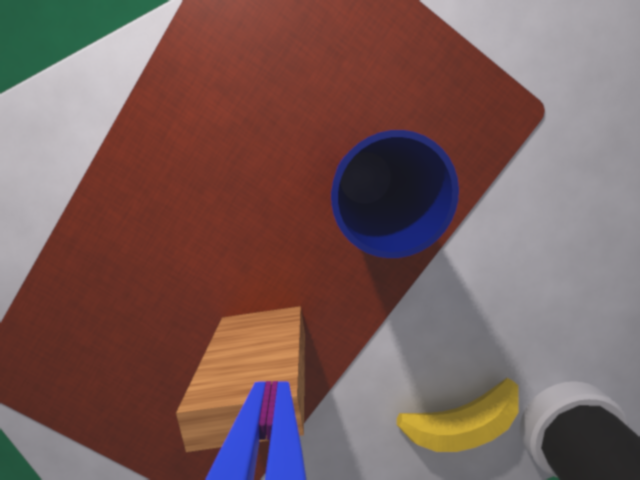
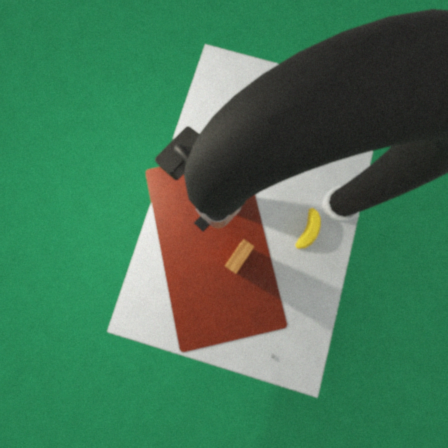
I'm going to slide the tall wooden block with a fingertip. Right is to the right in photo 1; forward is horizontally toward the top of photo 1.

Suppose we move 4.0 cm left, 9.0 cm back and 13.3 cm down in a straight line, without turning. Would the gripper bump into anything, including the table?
Yes.
